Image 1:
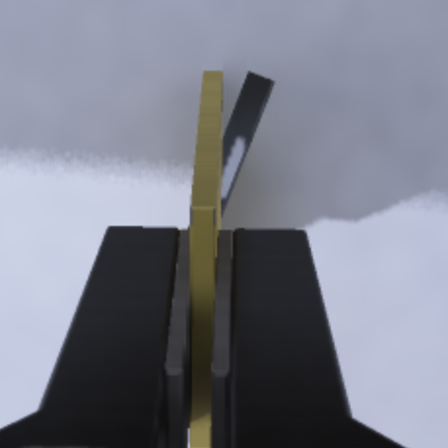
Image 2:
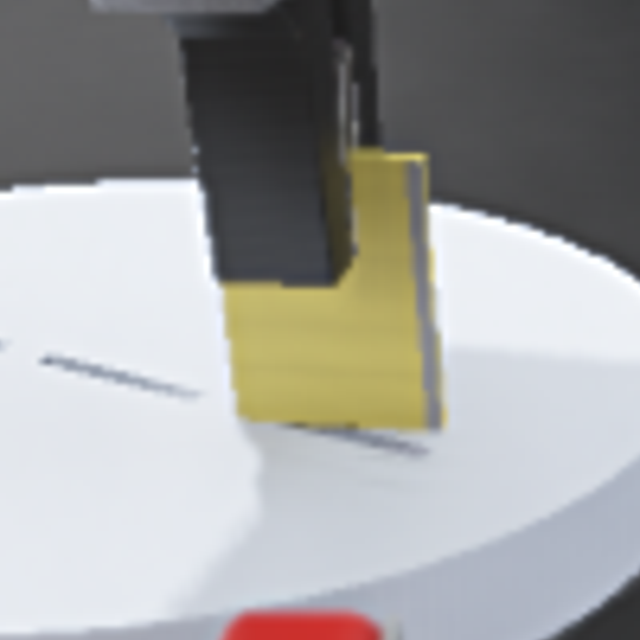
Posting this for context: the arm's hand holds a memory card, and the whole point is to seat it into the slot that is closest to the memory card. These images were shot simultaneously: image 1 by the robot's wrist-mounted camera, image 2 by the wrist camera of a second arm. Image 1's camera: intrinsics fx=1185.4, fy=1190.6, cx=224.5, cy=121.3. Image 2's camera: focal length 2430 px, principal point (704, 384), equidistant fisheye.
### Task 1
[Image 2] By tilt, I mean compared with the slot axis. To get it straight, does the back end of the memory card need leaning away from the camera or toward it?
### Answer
Away from the camera
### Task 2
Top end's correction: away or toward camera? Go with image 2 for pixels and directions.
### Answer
away
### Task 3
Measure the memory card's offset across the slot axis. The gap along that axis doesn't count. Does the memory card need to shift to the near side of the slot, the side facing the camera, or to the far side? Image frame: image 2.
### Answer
near
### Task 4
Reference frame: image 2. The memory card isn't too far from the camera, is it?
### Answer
Yes, it is.
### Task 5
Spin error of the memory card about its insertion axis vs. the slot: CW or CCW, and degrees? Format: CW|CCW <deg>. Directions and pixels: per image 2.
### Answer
CCW 19
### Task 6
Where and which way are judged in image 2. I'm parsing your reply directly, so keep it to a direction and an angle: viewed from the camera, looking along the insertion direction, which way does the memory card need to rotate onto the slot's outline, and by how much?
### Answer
clockwise 19°
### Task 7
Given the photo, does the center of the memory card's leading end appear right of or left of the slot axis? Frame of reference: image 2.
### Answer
right
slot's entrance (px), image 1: (223, 176)
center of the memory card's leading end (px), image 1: (212, 173)
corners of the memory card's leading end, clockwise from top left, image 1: (203, 70), (223, 70), (220, 269), (202, 269)
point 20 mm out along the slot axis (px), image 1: (195, 260)
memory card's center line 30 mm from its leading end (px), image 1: (202, 321)
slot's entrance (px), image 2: (333, 431)
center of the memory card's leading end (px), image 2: (340, 423)
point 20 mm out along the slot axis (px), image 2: (327, 257)
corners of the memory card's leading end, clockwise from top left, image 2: (242, 412), (447, 425), (442, 434), (235, 420)
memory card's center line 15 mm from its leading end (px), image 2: (328, 299)
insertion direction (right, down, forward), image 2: [-0.02, 0.93, 0.36]
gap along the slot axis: 0.6 mm
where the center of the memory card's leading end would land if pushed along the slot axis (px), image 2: (340, 427)
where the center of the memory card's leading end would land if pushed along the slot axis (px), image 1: (212, 171)
